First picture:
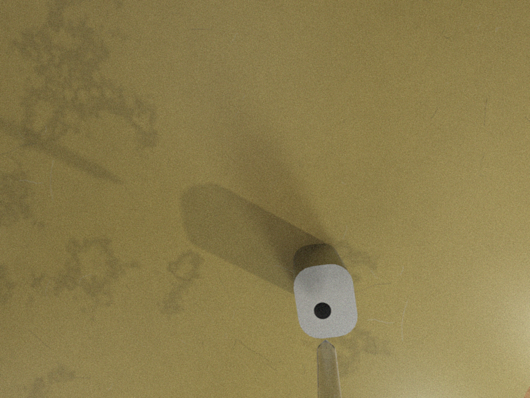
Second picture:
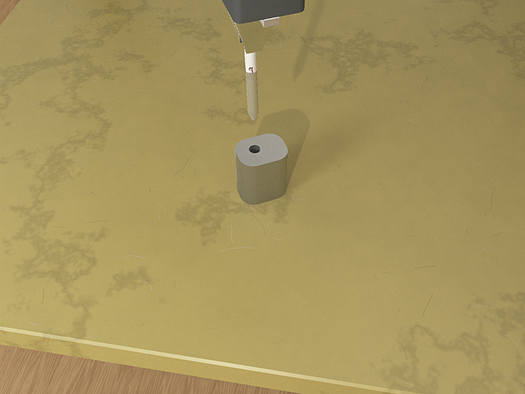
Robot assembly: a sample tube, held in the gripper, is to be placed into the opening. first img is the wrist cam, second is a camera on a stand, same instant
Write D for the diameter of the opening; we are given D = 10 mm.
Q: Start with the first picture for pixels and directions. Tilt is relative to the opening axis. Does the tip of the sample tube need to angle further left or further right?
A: Further left
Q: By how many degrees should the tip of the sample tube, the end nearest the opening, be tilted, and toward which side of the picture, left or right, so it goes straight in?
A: 4.4° to the left
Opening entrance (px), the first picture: (322, 310)
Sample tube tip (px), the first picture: (325, 341)
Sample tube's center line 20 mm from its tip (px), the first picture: (327, 369)
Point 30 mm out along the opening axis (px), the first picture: (329, 339)
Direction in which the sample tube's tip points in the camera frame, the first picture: [0.14, -0.10, 0.99]
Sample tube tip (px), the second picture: (253, 119)
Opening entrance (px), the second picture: (254, 149)
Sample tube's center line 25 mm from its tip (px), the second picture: (252, 94)
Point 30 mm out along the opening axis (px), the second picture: (254, 122)
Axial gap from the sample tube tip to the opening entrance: 31.7 mm
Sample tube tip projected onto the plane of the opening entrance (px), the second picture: (253, 147)
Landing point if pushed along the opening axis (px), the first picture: (319, 311)
